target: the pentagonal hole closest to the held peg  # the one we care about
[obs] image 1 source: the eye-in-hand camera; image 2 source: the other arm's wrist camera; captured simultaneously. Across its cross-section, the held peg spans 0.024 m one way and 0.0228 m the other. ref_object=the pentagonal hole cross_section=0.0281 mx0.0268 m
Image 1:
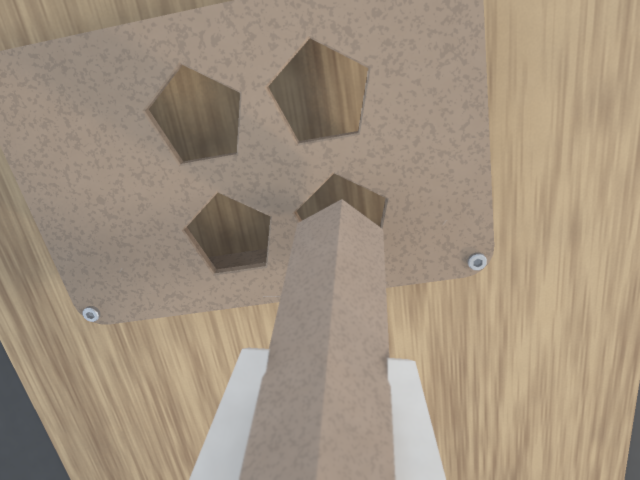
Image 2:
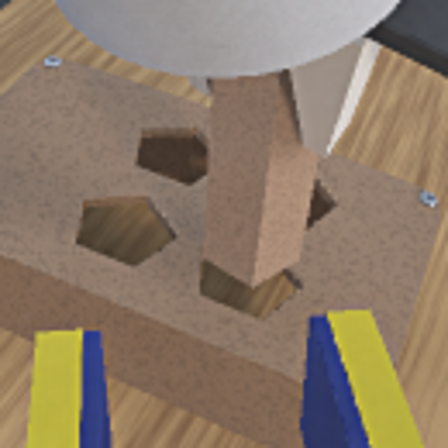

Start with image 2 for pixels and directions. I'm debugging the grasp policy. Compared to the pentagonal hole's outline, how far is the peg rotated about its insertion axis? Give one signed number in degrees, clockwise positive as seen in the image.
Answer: 13°

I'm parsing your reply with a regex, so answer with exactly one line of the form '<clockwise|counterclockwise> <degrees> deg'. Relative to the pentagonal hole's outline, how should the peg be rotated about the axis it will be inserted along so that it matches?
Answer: counterclockwise 13 deg
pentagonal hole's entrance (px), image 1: (342, 220)
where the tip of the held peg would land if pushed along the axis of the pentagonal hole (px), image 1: (340, 223)
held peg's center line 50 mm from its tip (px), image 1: (327, 377)
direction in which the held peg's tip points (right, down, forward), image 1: [0.08, -0.55, 0.83]
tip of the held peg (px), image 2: (250, 246)
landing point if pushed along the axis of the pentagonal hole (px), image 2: (242, 276)
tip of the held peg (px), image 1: (339, 238)
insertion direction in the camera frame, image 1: [0.06, -0.42, 0.91]
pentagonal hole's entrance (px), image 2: (246, 275)

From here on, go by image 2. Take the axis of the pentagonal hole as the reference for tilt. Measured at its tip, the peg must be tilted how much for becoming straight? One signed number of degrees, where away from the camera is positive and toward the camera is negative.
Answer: -8°

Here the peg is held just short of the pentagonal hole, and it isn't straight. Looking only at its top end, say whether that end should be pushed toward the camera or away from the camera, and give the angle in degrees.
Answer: Away from the camera, 8°
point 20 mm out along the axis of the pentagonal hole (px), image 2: (261, 220)
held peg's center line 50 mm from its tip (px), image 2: (268, 98)
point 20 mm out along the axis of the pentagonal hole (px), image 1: (341, 248)
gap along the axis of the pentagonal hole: 11 mm

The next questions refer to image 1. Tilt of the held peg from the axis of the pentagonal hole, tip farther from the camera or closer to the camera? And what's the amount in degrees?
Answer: closer, 9°
